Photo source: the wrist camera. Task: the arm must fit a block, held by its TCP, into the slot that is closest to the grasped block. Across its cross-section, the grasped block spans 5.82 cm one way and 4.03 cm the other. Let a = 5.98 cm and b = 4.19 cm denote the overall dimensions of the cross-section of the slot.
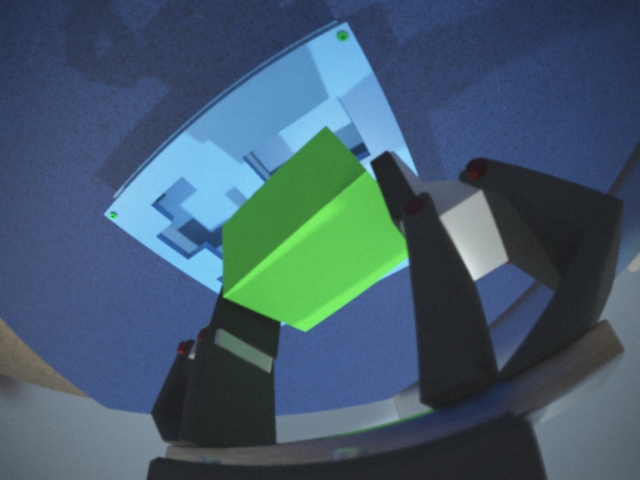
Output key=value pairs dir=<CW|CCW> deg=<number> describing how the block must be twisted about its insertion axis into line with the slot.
dir=CW deg=9
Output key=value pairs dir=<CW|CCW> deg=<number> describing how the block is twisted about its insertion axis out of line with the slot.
dir=CCW deg=9
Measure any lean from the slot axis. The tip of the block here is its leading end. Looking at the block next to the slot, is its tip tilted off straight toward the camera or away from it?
Its tip is tilted off away from the camera.
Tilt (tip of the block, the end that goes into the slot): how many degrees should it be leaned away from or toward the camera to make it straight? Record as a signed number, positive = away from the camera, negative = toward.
-4°
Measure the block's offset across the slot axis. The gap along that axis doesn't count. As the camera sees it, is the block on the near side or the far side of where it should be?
the near side
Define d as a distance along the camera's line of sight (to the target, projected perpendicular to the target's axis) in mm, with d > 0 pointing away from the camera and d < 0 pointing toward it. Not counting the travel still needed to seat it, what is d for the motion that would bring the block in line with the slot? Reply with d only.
2.2
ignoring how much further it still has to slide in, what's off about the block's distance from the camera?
it's too close
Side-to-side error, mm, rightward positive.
-8.8 mm
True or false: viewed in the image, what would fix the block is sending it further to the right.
True
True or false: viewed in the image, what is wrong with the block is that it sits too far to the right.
False
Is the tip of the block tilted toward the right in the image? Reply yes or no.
no
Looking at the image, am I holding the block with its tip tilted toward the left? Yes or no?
Yes
